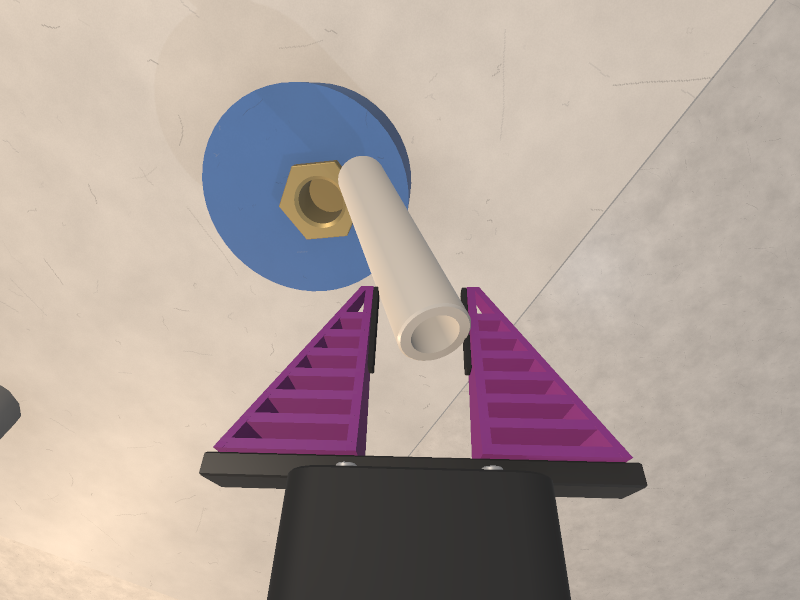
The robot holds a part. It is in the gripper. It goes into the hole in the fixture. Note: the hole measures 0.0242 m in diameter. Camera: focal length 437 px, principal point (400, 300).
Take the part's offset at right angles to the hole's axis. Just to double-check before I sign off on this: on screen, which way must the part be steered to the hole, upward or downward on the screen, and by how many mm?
Downward, 14.6 mm
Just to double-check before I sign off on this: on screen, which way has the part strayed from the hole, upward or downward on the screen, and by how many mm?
Upward, 14.6 mm
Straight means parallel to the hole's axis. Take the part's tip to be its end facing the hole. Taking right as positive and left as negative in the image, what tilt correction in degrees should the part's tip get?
18°
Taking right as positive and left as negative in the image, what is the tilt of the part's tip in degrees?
-18°
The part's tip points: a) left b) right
a
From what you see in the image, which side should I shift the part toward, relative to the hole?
The left
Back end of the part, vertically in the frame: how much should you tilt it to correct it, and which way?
13°, up
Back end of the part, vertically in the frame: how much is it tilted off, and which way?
13°, down
